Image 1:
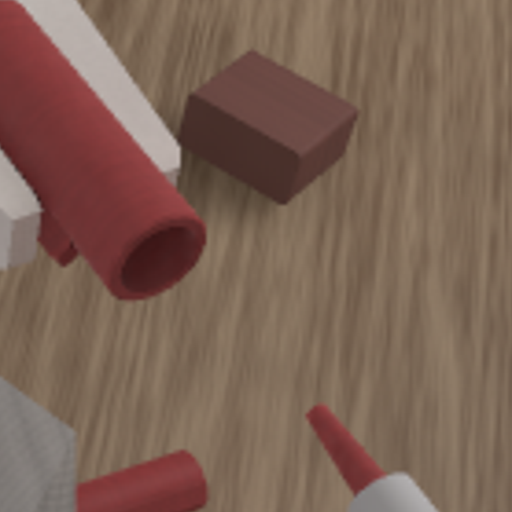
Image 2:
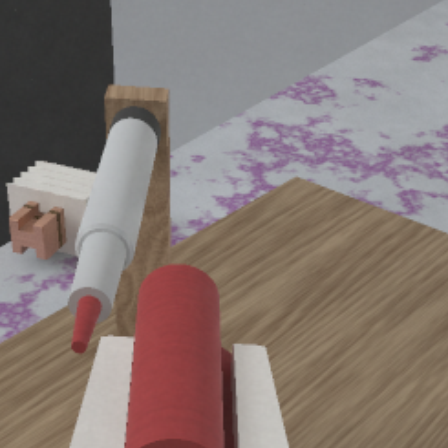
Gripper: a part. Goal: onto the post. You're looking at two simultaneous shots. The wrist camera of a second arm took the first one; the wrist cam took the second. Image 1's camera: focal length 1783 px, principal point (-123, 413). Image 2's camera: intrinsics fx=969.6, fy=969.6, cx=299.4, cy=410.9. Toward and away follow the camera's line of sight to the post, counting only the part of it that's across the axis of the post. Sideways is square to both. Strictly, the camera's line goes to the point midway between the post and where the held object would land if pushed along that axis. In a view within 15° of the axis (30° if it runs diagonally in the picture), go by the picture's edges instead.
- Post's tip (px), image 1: (316, 412)
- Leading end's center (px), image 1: (158, 260)
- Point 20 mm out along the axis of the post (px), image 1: (212, 271)
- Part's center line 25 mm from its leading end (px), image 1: (24, 92)
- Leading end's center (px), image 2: (179, 297)
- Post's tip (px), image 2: (78, 347)
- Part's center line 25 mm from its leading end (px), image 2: (175, 423)
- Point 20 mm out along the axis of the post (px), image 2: (55, 438)
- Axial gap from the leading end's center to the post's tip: 9.7 mm
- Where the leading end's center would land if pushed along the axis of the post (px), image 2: (184, 259)
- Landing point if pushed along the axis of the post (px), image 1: (211, 334)
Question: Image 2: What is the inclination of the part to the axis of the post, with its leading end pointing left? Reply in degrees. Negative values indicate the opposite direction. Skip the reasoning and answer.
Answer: 3
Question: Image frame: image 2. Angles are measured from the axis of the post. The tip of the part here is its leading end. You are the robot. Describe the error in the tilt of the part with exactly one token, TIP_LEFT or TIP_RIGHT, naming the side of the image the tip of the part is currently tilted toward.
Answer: TIP_LEFT
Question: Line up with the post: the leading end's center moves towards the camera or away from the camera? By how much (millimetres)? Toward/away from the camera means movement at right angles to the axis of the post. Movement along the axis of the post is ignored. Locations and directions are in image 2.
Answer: Away, 18.1 mm
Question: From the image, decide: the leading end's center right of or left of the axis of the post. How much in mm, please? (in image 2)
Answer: Right, 11.7 mm
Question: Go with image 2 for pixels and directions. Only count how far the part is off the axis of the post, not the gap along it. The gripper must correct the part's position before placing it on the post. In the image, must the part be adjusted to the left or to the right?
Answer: To the left
